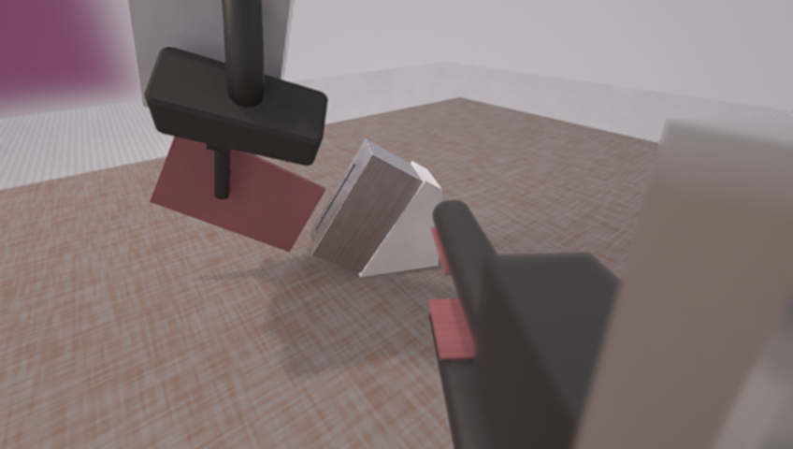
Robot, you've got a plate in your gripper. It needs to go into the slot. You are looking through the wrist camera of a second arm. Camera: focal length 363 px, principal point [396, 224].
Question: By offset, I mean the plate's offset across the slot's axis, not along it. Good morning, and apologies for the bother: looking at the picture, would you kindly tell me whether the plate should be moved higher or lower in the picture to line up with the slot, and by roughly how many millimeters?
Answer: Higher, by 22.8 mm

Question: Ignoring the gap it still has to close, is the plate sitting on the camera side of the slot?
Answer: No

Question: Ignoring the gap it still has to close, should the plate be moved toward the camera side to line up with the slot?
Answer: Yes
